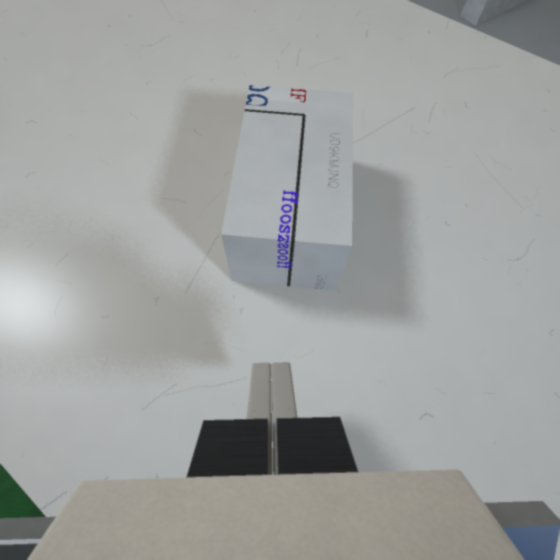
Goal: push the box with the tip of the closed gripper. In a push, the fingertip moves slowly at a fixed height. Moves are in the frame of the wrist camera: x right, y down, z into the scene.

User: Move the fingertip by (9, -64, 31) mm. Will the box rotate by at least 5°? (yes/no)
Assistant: no
